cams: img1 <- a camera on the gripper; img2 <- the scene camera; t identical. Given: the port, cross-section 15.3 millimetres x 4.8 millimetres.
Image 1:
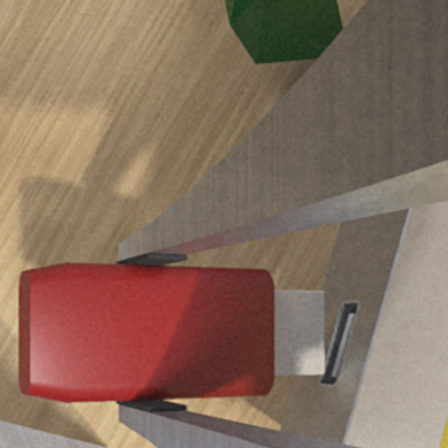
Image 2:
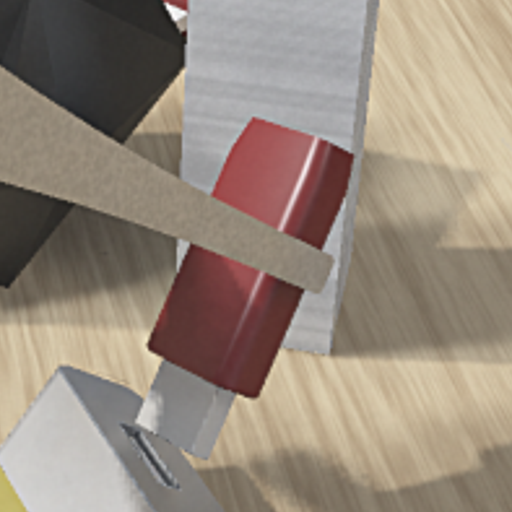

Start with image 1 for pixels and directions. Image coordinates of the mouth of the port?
(338, 343)
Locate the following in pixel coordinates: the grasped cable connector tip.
(318, 332)
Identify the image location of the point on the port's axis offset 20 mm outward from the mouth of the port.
(244, 305)
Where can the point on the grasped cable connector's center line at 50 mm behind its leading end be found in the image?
(42, 332)
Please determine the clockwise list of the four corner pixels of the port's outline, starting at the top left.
(342, 303), (358, 302), (335, 385), (319, 383)
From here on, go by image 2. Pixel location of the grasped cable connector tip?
(170, 441)
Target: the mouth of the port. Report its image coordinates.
(149, 456)
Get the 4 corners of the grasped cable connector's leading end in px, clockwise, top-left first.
(133, 422), (152, 428), (209, 461), (190, 454)
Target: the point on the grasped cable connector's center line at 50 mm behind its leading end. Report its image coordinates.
(295, 151)
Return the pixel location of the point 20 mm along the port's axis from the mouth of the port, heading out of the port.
(223, 359)
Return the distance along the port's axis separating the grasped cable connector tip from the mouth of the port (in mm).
4.0 mm
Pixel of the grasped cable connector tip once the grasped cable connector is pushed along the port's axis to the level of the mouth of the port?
(156, 460)
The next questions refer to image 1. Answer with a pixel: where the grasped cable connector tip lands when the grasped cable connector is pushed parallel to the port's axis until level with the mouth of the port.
(336, 339)
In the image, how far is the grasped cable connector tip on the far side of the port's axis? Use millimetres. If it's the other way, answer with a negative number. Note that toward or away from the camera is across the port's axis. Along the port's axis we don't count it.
+1.3
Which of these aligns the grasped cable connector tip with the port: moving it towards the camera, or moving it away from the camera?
Towards
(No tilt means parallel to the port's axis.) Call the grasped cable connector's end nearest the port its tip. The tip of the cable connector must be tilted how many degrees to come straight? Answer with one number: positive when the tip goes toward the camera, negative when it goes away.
+5°
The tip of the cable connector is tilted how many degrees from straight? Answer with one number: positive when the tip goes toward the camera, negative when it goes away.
-5°
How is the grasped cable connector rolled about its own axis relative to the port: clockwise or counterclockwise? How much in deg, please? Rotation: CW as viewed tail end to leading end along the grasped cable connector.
0 degrees
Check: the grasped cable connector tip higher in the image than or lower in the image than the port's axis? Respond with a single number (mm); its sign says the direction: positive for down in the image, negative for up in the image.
-0.4
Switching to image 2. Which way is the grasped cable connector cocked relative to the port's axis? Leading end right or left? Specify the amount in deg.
Right, 14 degrees
